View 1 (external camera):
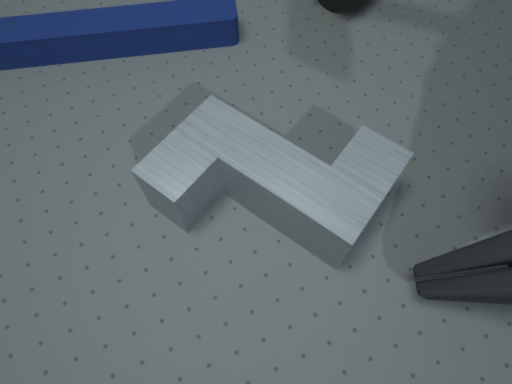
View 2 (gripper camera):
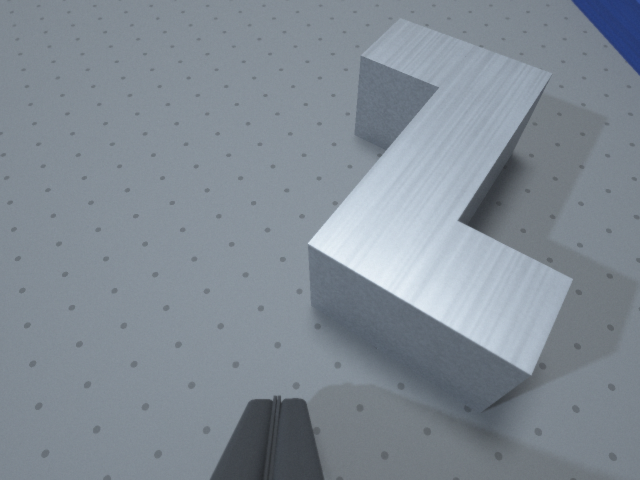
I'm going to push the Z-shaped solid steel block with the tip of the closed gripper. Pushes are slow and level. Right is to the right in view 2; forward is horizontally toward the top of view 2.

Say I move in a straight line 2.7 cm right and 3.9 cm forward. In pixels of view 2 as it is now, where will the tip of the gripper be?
(379, 270)

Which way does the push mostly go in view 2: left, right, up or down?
up

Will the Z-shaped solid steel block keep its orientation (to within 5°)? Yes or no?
Yes

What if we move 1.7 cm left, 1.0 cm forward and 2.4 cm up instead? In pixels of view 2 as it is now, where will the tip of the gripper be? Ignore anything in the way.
(189, 334)
